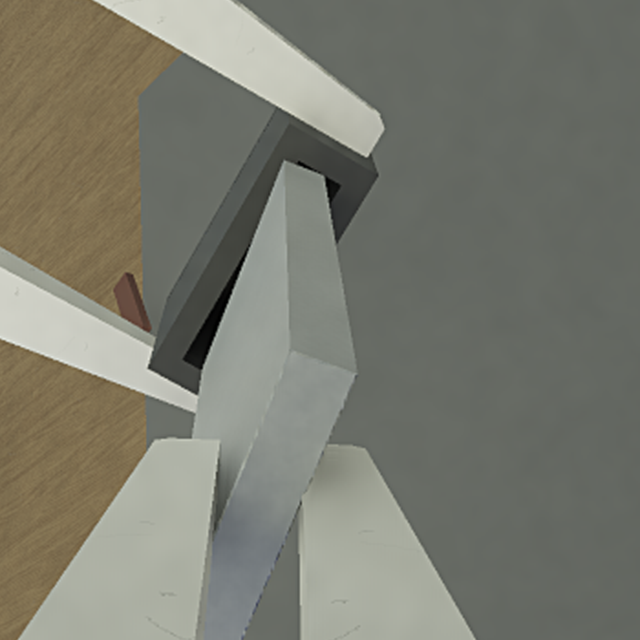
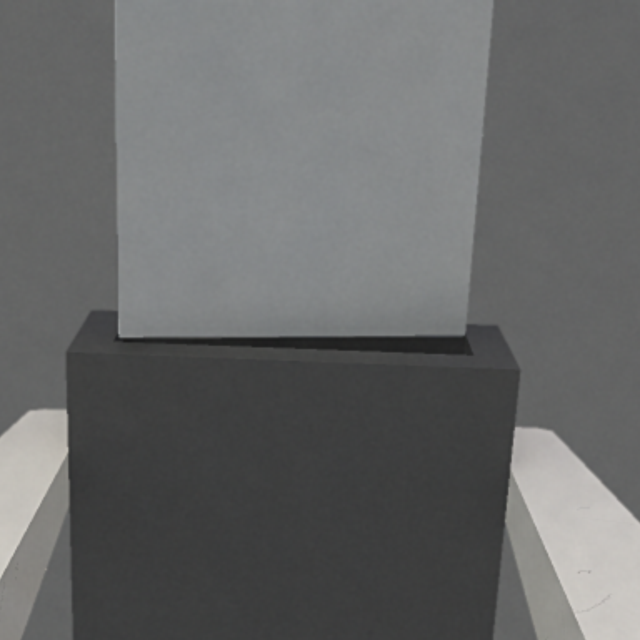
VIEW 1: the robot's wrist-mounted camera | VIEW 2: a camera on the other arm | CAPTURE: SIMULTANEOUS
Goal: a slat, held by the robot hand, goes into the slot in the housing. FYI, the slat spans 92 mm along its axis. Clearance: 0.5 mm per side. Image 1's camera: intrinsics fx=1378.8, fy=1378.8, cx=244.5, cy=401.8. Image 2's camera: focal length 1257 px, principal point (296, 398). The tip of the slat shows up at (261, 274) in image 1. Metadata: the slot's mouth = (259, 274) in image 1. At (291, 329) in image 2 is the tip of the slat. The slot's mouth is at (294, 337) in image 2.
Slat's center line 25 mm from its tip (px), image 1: (259, 321)
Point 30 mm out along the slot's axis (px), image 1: (256, 332)
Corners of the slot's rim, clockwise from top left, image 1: (298, 160), (341, 185), (223, 382), (181, 359)
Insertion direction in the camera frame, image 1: [0.02, -0.35, 0.94]
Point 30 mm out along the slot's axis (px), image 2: (305, 42)
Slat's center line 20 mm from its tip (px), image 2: (298, 136)
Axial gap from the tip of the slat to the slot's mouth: 1 mm
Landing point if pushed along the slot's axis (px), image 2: (290, 337)
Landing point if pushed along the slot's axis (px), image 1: (261, 273)
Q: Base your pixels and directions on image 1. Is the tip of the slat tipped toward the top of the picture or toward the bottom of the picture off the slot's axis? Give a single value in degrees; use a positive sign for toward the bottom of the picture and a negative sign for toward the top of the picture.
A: 0
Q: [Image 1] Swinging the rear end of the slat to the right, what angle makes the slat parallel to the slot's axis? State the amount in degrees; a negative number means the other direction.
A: 0
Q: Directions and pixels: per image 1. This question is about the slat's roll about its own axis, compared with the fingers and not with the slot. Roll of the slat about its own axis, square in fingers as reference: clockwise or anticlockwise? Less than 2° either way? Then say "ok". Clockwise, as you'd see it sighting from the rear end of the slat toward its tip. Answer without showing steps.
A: Clockwise
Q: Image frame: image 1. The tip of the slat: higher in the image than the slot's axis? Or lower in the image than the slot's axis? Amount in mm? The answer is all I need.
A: 0 mm
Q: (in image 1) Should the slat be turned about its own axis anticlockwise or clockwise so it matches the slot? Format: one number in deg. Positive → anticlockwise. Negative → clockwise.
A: -9
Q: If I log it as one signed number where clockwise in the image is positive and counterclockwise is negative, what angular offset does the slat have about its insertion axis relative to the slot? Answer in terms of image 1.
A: -9°
